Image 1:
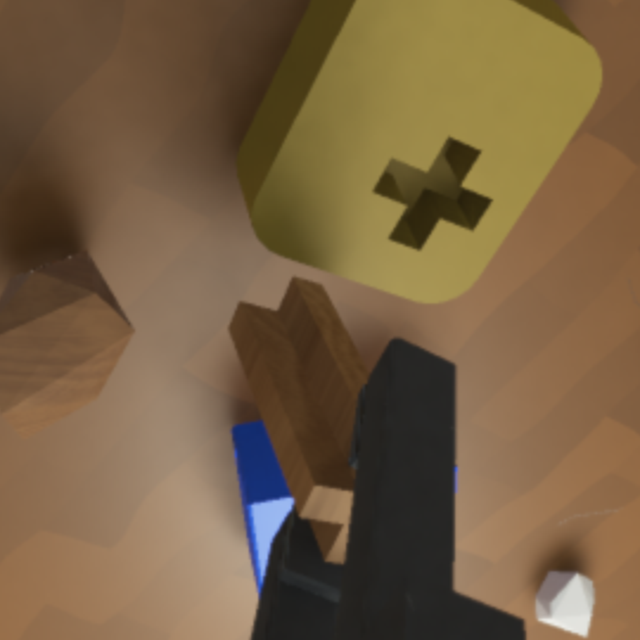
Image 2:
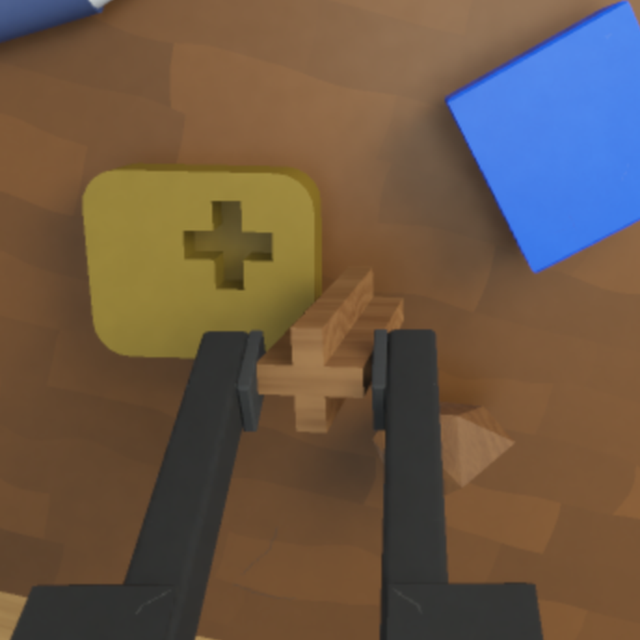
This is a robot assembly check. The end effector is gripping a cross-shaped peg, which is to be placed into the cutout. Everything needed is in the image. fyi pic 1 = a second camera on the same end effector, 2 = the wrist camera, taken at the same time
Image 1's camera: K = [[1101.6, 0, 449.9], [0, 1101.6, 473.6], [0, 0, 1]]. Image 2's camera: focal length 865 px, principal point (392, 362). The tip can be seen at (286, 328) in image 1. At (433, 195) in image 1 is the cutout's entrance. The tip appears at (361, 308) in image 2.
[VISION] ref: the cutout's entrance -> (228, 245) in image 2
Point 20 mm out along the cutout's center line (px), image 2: (208, 264)
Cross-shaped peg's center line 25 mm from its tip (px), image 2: (338, 339)
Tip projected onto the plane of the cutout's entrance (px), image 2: (362, 304)
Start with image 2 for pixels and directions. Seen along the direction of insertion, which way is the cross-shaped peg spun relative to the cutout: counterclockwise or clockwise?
It's spun counterclockwise.
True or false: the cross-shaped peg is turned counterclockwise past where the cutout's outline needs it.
True
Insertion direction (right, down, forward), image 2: [0.02, -0.32, 0.95]
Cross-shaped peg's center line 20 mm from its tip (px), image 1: (315, 392)
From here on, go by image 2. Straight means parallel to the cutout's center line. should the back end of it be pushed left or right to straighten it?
right
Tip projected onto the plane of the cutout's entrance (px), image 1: (282, 317)
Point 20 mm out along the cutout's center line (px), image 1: (469, 265)
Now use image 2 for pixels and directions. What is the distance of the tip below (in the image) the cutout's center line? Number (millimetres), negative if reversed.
+13.7
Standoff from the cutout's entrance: 3.2 mm
